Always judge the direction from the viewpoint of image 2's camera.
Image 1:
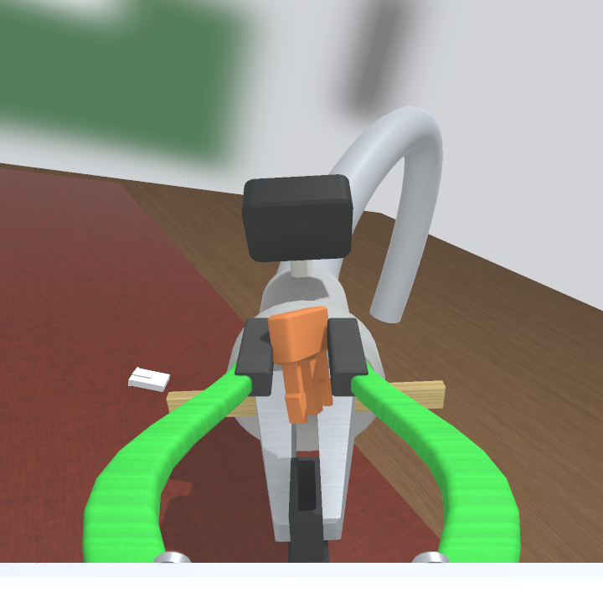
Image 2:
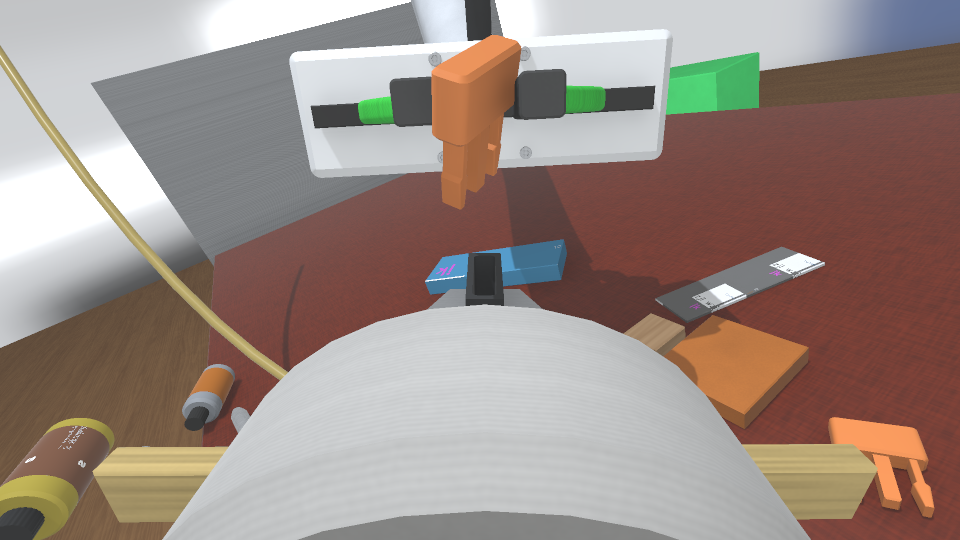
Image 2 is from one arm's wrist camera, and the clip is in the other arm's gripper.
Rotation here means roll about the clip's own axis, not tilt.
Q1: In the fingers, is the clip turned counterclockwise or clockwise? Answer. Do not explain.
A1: Clockwise
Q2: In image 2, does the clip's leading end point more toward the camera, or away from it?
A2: Away
